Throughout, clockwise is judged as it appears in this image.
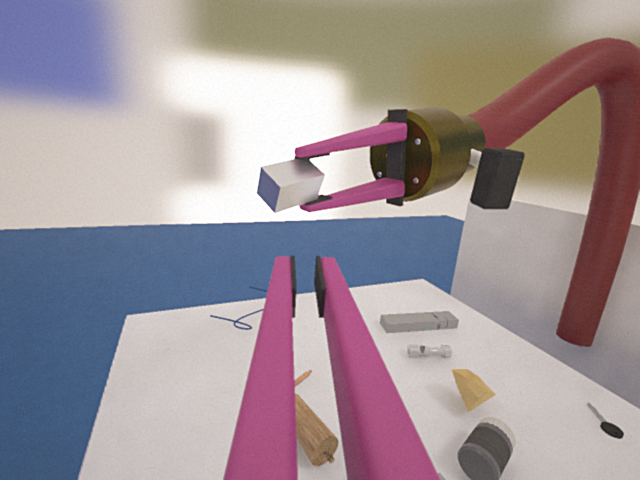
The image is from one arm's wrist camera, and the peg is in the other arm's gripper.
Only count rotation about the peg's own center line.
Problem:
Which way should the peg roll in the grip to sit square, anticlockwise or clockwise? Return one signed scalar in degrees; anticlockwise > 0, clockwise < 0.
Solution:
29

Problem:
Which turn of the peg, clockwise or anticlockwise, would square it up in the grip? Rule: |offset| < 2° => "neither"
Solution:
Anticlockwise
